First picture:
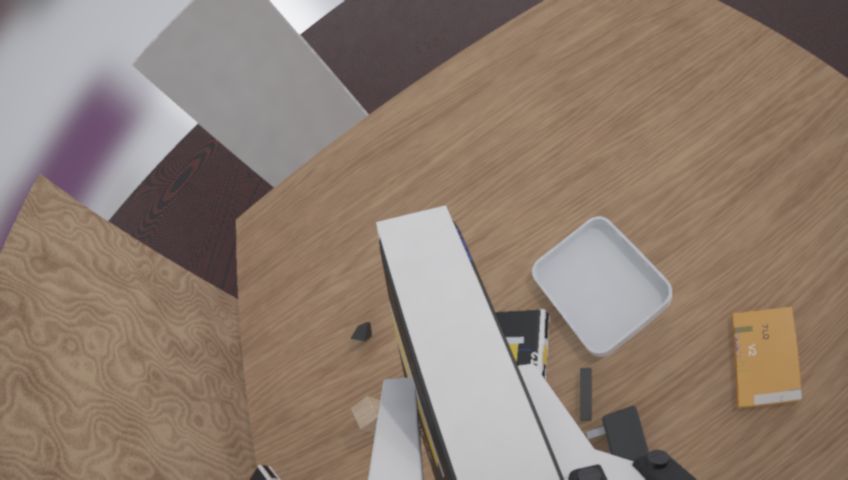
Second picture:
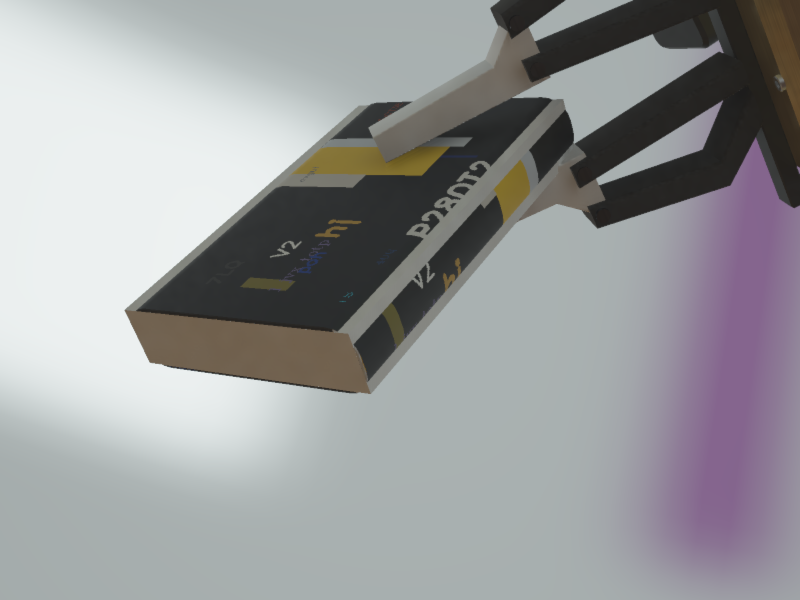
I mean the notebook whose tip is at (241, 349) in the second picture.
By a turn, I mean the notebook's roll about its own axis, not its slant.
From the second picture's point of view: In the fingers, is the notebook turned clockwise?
yes
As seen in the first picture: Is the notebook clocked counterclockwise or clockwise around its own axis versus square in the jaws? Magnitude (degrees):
counterclockwise, 12°
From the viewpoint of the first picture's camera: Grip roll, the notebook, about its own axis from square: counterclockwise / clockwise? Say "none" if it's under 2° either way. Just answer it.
counterclockwise
